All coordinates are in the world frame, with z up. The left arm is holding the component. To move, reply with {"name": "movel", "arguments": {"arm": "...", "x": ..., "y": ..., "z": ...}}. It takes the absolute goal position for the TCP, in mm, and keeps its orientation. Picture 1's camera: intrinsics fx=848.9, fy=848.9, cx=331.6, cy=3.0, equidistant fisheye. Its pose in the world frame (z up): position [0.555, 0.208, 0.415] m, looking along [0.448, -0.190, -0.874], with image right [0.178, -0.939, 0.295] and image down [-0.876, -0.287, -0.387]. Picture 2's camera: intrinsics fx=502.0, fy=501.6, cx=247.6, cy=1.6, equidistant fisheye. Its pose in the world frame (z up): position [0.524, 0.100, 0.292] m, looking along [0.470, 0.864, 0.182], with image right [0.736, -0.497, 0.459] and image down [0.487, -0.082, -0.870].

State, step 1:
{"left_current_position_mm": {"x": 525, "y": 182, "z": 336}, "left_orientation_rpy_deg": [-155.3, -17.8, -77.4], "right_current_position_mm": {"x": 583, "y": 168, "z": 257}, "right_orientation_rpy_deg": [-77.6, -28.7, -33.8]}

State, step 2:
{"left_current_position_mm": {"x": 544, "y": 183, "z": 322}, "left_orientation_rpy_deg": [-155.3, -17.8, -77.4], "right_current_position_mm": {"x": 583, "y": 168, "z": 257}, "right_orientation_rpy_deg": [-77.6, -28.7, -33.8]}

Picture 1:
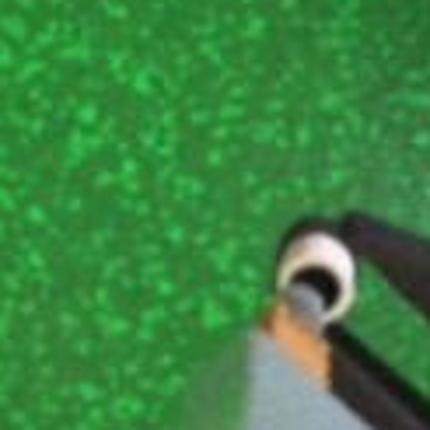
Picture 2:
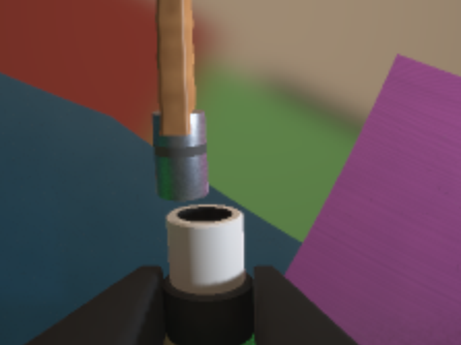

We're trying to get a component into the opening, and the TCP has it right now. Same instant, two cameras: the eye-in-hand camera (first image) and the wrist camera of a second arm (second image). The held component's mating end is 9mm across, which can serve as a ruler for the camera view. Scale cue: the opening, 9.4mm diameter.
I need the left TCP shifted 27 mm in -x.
{"name": "movel", "arguments": {"arm": "left", "x": 517, "y": 183, "z": 322}}
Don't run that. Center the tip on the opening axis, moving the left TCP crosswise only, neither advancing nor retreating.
{"name": "movel", "arguments": {"arm": "left", "x": 546, "y": 181, "z": 324}}
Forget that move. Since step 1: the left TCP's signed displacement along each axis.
{"x": 19, "y": 1, "z": -14}
